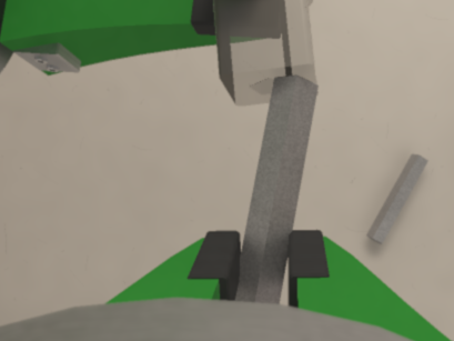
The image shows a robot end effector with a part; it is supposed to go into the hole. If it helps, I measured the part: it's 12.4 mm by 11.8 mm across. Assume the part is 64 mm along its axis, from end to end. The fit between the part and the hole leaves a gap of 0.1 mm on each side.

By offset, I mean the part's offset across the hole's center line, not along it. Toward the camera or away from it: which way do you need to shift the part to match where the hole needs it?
Away
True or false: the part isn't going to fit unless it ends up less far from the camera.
False
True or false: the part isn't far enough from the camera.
True
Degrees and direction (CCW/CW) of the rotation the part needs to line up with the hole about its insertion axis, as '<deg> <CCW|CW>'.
6 CCW
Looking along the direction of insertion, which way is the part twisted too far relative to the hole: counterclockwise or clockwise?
clockwise
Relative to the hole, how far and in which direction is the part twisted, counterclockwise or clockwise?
It's twisted 6° clockwise.
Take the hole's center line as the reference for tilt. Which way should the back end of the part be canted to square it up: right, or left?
It should be canted right.
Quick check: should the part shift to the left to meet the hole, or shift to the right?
It should shift to the left.
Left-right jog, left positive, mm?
7 mm
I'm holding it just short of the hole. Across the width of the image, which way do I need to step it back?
To the left.
